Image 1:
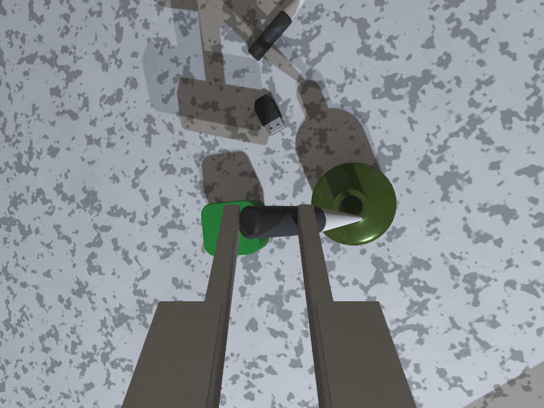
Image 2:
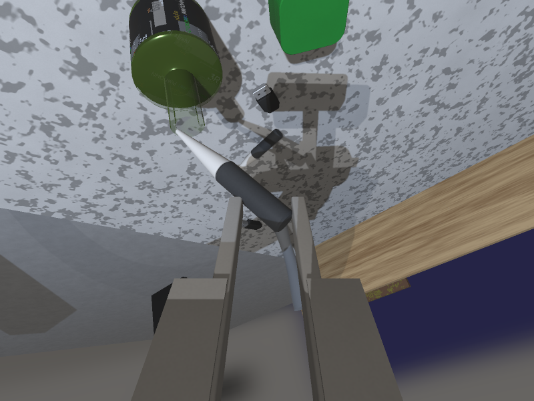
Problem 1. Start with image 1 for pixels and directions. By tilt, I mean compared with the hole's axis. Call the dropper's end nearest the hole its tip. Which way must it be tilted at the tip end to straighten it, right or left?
left
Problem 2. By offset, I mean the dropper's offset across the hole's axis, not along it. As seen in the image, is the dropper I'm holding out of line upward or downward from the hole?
downward
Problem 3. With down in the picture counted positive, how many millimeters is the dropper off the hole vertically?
5.3 mm
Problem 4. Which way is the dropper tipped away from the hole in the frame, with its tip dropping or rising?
dropping
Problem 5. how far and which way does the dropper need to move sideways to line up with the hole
5.0 mm left
